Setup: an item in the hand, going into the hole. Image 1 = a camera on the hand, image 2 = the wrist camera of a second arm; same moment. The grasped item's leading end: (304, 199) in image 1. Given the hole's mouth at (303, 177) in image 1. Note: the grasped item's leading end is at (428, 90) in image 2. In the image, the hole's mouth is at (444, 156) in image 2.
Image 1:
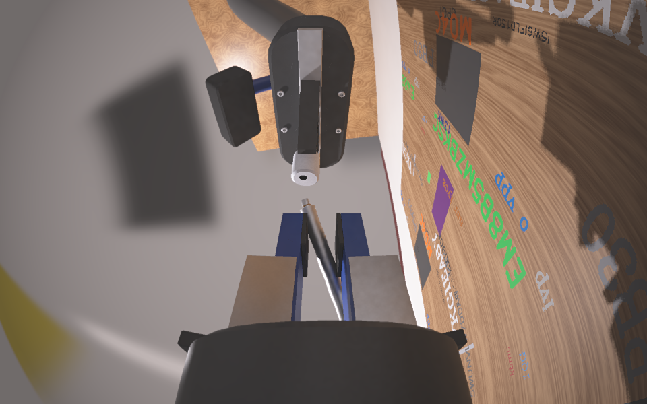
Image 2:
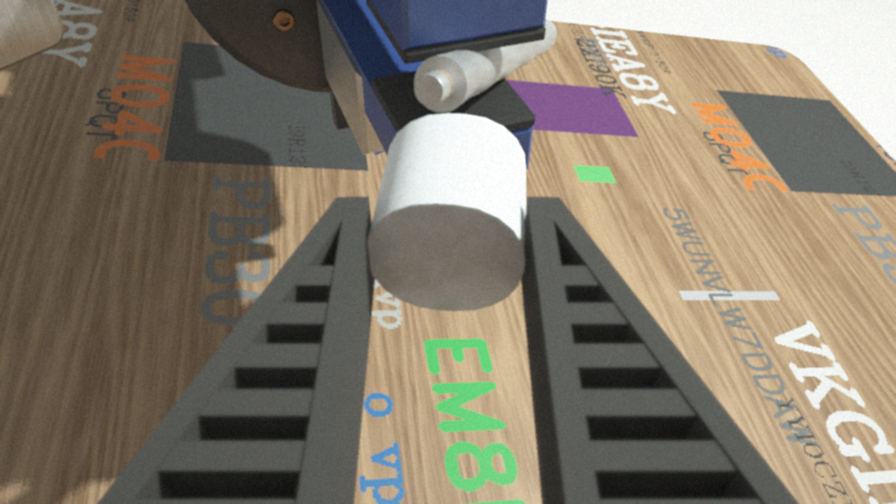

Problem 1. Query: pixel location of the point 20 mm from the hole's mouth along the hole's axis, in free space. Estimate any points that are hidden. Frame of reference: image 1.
(301, 208)
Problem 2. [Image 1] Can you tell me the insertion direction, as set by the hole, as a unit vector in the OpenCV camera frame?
[0.02, -0.86, 0.50]
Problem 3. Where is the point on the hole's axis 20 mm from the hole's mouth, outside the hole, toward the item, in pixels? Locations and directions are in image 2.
(457, 66)
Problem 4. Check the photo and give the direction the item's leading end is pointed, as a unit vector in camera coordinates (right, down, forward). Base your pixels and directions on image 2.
[-0.33, 0.38, -0.87]
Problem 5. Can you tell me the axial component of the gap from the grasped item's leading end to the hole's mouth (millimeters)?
16.5
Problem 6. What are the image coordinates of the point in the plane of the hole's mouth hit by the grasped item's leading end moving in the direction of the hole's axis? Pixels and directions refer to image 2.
(414, 166)
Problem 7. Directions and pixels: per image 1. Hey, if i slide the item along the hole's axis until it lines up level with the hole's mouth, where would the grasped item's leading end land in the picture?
(306, 173)
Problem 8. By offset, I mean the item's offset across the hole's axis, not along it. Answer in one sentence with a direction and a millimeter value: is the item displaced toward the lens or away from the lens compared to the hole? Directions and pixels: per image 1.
It is displaced 3.8 mm toward the lens.
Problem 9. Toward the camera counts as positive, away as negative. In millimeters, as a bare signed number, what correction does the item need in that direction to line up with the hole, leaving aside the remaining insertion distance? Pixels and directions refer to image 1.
-3.8
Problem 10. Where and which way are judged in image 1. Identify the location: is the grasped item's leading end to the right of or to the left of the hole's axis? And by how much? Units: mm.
1.5 mm right
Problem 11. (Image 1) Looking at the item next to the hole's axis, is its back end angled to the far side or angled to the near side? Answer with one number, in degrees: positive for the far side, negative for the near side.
14
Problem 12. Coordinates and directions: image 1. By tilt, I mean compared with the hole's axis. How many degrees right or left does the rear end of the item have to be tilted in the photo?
22° left.
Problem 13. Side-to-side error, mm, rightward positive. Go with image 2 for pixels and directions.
-3.3 mm
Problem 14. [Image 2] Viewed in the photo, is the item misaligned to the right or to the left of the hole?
Left
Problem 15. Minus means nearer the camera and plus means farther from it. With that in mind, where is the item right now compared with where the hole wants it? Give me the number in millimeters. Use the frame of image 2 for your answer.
+2.3 mm
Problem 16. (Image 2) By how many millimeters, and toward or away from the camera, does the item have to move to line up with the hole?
2.3 mm toward the camera.
